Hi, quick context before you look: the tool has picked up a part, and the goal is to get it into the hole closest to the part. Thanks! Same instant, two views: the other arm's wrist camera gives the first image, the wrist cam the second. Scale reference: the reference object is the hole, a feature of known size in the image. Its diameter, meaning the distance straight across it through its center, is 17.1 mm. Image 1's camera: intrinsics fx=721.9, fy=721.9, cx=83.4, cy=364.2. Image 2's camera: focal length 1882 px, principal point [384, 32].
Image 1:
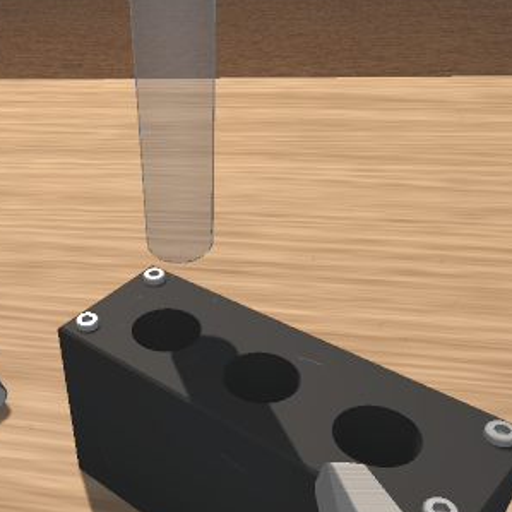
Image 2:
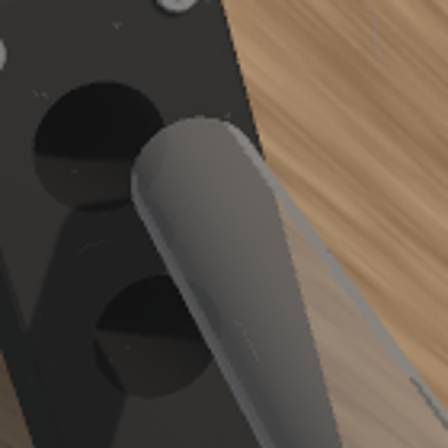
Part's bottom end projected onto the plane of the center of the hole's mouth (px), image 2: [146, 125]
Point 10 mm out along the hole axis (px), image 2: [120, 171]
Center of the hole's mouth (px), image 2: [100, 147]
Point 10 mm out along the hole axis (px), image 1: [165, 296]

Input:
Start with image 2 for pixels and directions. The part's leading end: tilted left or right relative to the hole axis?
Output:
Right

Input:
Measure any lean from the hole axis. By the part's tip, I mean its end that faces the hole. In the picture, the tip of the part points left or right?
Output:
right
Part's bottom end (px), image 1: [180, 245]
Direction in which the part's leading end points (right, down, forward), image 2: [-0.32, -0.30, 0.90]

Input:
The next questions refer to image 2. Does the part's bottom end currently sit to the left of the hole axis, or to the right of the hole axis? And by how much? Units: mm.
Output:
Right, 6 mm

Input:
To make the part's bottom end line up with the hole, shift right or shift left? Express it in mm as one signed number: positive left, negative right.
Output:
6
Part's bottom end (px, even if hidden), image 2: [193, 175]

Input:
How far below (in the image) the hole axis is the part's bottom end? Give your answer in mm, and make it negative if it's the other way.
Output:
-2

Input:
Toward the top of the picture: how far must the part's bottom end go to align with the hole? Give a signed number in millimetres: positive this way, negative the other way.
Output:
-2
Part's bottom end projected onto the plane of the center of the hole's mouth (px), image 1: [181, 316]

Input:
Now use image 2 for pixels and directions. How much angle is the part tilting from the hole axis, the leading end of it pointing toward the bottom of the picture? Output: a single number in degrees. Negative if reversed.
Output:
-3

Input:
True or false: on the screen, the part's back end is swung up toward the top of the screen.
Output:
False
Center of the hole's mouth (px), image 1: [166, 329]
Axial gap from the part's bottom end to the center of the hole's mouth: 21 mm
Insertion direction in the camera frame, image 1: [0.10, 0.75, 0.65]

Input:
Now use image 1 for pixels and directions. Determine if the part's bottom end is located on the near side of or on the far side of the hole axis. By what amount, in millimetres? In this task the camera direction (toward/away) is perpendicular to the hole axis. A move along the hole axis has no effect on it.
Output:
Far side, 5 mm

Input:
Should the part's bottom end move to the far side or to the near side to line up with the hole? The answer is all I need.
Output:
Near side

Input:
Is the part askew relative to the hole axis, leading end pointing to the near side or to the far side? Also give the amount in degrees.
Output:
Far side, 5°

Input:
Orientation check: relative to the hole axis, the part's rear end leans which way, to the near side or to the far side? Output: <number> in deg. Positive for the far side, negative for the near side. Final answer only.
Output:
-5
